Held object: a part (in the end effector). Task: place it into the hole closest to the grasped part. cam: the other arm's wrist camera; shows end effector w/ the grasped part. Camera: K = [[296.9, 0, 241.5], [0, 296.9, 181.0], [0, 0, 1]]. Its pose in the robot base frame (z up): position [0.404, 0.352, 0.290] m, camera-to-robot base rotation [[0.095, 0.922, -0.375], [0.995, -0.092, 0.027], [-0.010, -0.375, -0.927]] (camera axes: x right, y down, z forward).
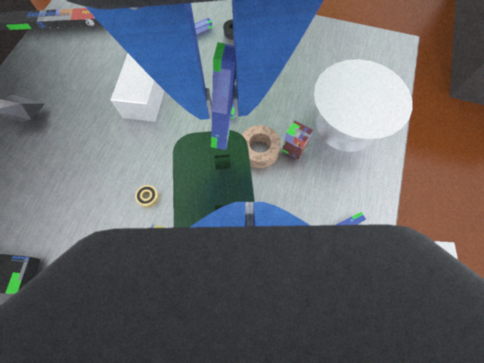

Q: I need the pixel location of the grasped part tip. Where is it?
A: [219, 142]
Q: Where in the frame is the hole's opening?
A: [222, 161]
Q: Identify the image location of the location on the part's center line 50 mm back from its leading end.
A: [224, 82]
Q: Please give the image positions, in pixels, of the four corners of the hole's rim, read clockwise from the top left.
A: [214, 155], [229, 154], [230, 168], [215, 169]
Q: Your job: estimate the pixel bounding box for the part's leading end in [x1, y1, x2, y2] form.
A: [211, 134, 228, 149]
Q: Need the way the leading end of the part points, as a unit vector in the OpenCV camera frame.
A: [-0.11, 0.40, 0.91]
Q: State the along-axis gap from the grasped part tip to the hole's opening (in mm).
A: 14.4 mm
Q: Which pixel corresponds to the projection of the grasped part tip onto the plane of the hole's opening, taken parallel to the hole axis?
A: [221, 153]
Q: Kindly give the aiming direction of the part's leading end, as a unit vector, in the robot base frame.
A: [0.01, -0.12, -0.99]
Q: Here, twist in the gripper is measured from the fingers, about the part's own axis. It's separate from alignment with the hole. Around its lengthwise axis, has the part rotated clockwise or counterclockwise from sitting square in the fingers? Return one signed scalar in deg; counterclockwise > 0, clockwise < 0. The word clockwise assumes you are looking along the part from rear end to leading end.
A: -15.0
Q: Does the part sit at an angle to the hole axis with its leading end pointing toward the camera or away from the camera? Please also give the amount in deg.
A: Toward, 0.3°
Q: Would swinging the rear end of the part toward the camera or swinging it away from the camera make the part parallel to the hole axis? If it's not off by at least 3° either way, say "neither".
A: neither
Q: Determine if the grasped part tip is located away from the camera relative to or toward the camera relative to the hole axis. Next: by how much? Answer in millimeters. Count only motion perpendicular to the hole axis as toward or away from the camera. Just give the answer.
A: Away, 5.9 mm
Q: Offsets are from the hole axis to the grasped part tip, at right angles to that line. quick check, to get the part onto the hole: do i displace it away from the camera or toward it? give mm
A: toward the camera, 5.9 mm
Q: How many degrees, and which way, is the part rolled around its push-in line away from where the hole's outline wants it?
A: 15.0° clockwise.
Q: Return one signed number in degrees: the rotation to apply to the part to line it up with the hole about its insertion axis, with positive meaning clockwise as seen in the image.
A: -15.0
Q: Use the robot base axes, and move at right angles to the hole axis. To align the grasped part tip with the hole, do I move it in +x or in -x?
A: +x
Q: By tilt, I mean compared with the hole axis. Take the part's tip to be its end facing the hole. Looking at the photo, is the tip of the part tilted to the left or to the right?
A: To the left.
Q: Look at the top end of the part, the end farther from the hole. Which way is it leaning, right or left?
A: Right
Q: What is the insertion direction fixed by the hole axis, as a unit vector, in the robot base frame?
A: [0.00, 0.00, -1.00]
